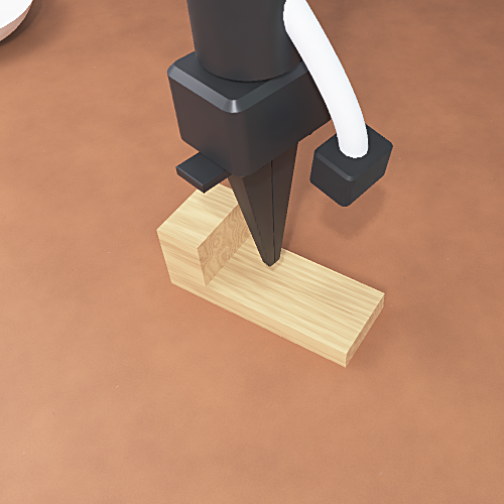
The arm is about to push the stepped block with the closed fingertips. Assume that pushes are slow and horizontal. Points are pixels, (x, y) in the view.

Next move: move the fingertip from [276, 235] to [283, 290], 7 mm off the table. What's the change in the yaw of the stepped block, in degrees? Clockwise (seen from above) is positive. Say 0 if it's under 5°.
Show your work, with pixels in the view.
In the view, it goes mostly down.
The center of mass is at [251, 268]. Projected to the push's height, it's at [252, 278].
The push's line passes right of the center of mass.
Pushing down, right of the center of mass, turns it clockwise.
Answer: 27
